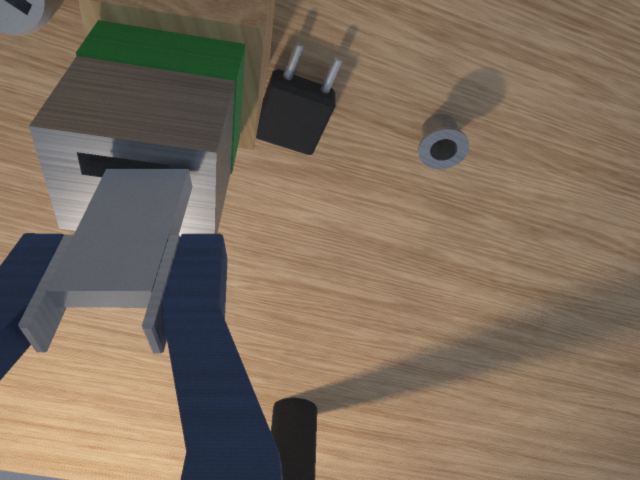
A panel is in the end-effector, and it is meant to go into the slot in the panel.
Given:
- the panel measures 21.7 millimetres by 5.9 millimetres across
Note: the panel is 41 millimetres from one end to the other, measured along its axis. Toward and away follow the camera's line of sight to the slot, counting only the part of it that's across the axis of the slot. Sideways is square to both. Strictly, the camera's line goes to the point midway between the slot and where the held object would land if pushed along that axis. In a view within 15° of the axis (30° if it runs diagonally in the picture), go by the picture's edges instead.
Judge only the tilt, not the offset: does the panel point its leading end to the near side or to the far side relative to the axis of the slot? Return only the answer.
Far side
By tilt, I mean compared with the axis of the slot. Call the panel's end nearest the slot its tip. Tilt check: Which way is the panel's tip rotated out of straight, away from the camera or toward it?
The tip is rotated 3° away from the camera.
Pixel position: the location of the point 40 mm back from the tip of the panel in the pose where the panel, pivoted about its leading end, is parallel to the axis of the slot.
[104, 300]
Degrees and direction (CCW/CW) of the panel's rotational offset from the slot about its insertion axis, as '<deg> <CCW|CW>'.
10 CCW
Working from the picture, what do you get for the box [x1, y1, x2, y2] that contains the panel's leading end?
[106, 168, 192, 186]
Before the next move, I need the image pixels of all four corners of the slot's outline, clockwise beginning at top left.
[76, 152], [168, 164], [170, 186], [81, 174]
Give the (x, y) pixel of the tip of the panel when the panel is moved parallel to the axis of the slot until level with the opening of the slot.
[151, 173]
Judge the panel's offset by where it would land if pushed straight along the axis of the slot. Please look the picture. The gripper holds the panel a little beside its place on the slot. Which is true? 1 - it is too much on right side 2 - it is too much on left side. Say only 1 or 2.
1
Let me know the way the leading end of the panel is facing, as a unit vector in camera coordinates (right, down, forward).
[0.01, -0.70, 0.71]
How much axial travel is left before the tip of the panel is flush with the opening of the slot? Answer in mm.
1.9 mm
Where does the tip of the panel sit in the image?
[150, 177]
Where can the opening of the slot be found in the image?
[124, 169]
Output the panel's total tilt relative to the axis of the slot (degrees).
3°
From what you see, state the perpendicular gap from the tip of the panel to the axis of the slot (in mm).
7.2 mm
